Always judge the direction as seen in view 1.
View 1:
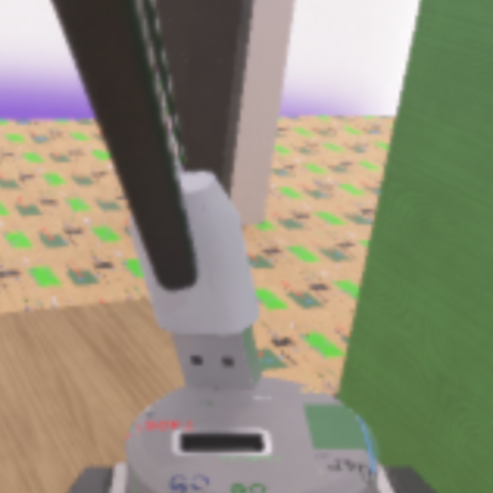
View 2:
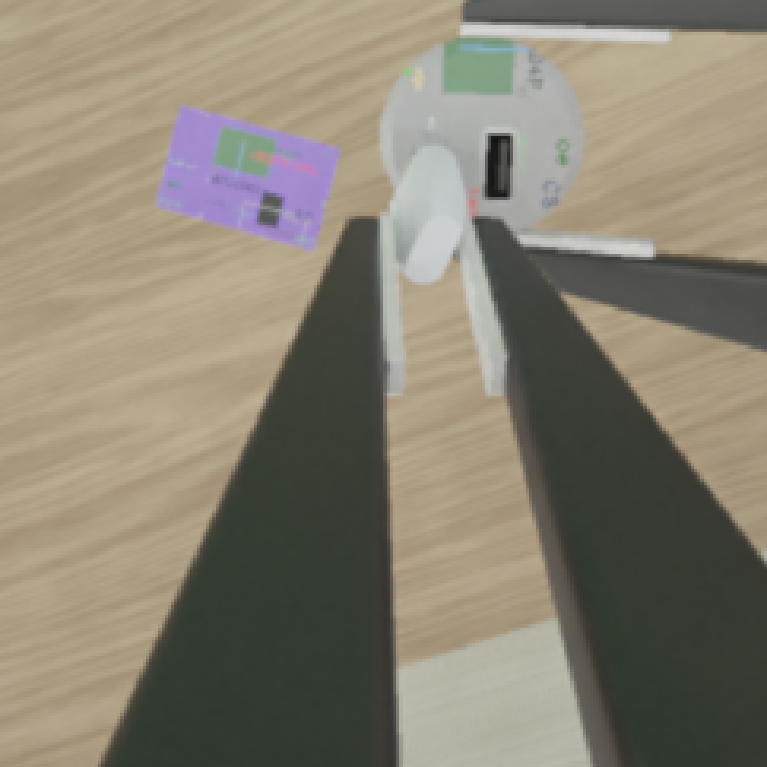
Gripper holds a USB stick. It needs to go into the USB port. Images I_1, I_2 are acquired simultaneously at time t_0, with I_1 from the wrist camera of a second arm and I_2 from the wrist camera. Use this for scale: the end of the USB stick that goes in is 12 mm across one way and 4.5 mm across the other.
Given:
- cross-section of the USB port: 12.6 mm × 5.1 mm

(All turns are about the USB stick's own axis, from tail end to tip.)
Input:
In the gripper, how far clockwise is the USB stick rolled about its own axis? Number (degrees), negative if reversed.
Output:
22
